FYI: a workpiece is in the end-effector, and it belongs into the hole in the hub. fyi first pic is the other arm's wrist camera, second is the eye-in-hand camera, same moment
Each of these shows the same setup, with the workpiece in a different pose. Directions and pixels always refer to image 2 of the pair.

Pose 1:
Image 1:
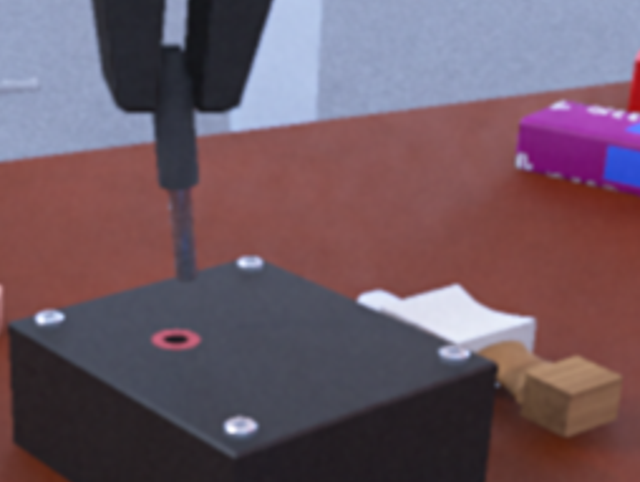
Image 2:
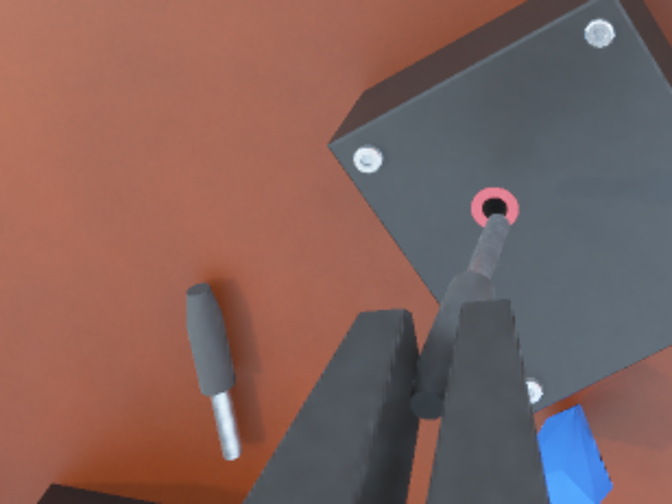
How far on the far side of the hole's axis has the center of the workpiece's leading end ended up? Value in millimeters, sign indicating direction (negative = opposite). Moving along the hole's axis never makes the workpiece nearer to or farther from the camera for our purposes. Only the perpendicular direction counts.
-3.7

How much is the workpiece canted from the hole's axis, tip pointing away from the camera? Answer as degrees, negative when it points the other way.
-5

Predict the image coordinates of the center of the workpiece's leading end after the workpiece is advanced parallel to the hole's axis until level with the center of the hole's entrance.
(506, 192)

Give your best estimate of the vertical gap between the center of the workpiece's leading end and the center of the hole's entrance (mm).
10.2 mm

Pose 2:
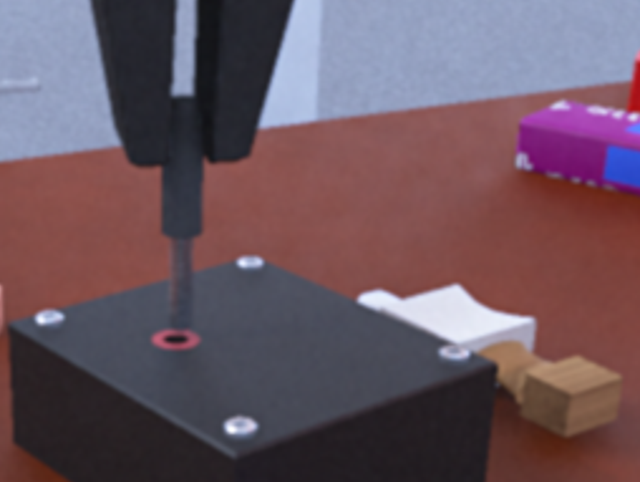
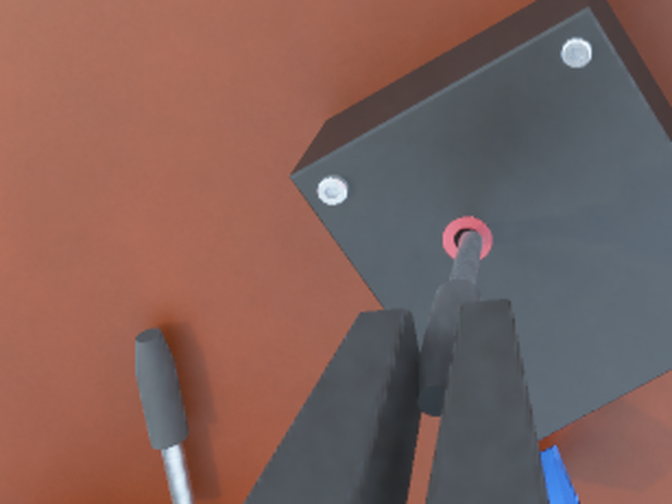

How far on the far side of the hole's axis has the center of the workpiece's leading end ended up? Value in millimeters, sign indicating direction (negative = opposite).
-1.1

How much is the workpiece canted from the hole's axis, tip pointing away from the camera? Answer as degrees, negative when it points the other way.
0

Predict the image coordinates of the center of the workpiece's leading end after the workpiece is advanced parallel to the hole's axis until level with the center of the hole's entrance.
(472, 235)

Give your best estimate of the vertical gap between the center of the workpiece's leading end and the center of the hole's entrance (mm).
1.6 mm

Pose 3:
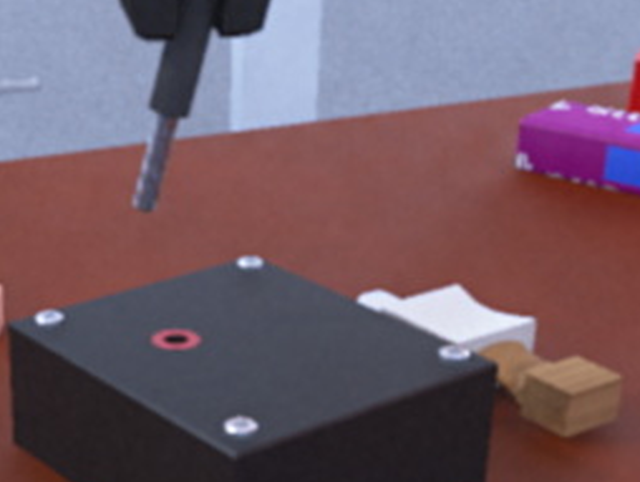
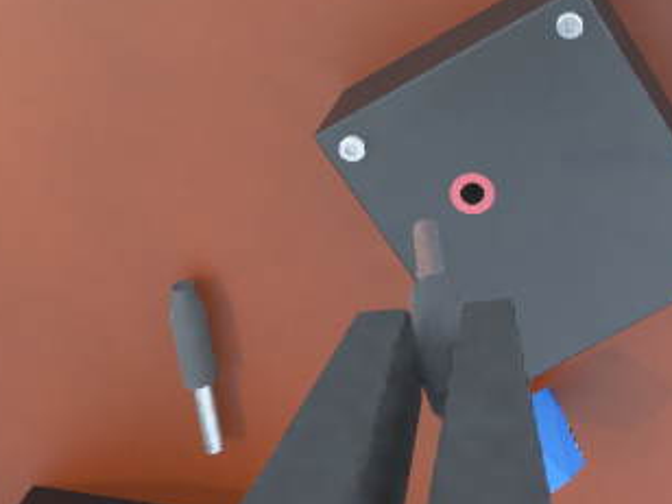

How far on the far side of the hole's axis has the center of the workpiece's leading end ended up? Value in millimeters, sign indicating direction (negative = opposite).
-3.5

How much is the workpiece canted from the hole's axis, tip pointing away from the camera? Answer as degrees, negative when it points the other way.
-1

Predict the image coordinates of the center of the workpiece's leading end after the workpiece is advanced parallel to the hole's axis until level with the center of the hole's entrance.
(444, 168)

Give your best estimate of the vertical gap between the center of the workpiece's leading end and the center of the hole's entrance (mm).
22.5 mm

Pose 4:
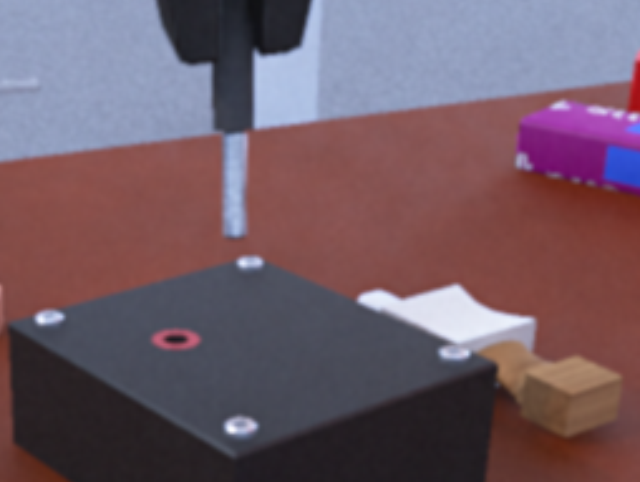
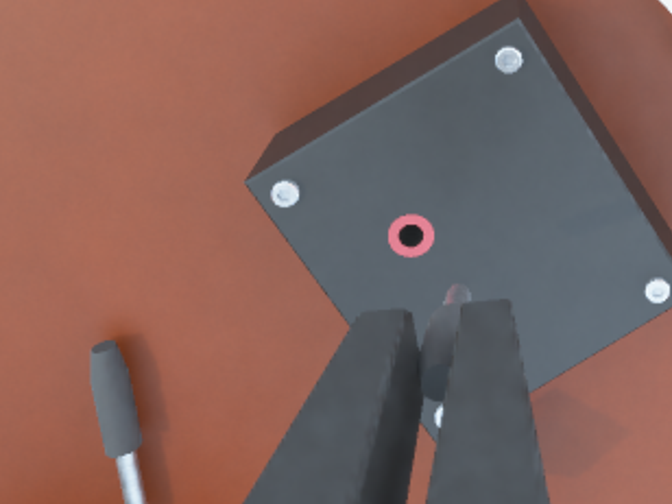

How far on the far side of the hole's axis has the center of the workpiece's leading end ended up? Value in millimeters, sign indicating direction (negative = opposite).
0.0

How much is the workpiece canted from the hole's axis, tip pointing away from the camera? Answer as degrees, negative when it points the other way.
14

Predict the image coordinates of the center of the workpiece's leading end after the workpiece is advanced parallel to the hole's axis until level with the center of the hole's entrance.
(464, 242)

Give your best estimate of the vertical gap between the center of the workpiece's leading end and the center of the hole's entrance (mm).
19.1 mm

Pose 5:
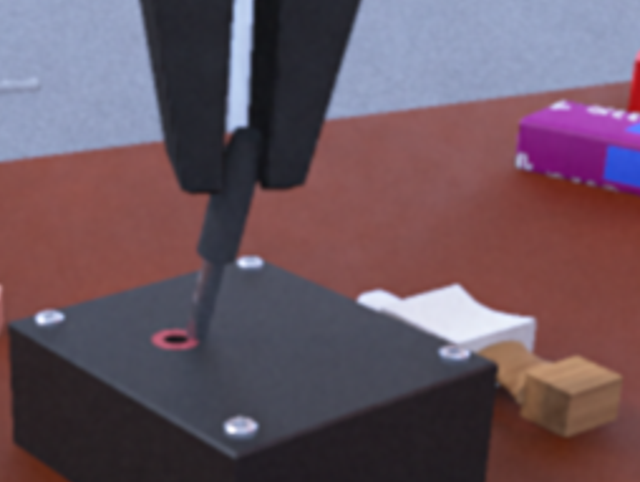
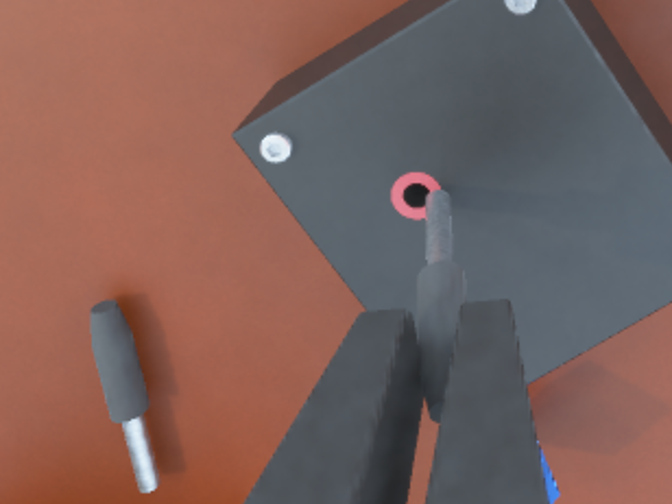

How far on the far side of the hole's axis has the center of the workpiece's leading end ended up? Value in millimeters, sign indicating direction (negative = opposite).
-1.2

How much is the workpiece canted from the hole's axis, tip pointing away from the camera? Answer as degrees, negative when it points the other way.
-11

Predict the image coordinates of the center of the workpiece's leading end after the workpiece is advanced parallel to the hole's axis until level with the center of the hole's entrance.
(438, 195)

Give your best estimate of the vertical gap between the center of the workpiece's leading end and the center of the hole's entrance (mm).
0.6 mm
